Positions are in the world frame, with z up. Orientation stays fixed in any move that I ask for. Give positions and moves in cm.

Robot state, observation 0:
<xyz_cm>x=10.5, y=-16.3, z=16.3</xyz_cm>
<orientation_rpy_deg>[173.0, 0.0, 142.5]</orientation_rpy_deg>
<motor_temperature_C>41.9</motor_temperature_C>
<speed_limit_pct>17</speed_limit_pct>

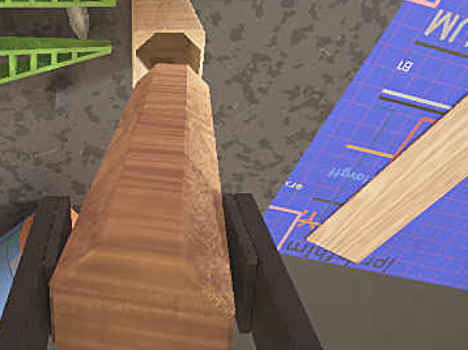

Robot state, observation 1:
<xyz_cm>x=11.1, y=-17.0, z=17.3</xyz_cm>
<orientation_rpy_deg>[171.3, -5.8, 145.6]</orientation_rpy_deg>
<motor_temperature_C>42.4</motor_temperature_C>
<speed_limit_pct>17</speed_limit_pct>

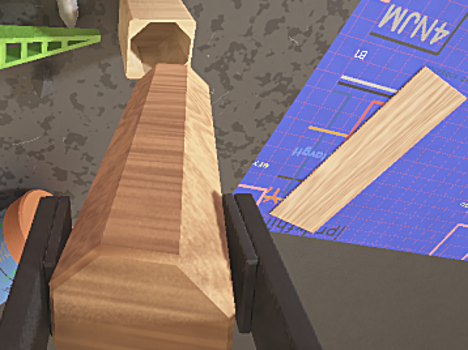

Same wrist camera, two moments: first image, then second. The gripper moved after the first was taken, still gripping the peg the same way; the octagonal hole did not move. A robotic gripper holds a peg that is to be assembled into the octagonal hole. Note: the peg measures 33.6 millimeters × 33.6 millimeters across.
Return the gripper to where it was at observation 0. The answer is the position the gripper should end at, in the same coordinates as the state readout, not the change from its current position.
x=10.5, y=-16.3, z=16.3
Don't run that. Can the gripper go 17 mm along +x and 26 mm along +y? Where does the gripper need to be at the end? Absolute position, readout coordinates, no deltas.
x=12.8, y=-14.4, z=17.3
